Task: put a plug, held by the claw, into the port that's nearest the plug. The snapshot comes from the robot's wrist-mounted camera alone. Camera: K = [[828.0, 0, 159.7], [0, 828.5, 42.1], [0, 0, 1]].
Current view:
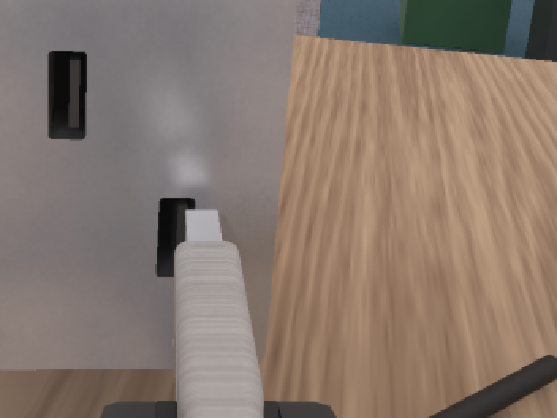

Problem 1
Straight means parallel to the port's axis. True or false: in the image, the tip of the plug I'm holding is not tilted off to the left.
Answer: True
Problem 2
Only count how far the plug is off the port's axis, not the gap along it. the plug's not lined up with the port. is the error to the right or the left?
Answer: to the right
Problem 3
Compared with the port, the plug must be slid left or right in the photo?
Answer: Left
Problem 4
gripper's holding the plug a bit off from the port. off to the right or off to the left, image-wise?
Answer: to the right
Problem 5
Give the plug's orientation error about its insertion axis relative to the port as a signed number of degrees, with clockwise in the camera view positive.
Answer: -2.4°
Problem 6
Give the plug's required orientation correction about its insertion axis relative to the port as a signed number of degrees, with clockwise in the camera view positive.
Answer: 2.4°
